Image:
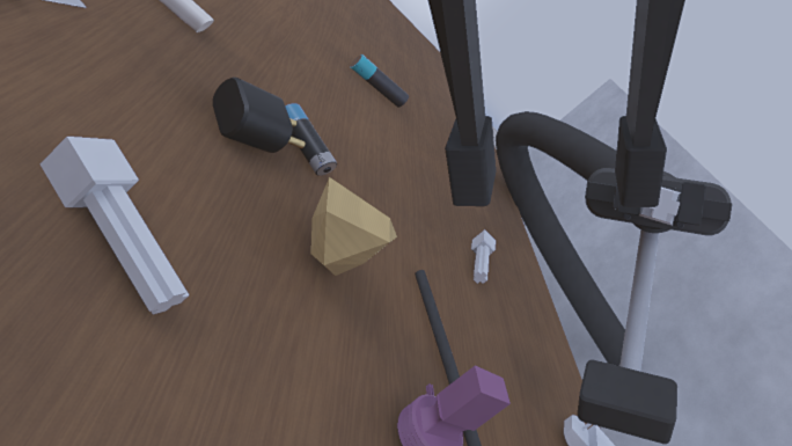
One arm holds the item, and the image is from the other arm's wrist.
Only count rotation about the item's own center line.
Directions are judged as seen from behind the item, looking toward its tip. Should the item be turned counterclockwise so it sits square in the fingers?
no

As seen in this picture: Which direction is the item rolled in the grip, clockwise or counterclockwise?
clockwise

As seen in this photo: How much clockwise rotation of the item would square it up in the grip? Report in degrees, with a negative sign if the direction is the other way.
-7.6
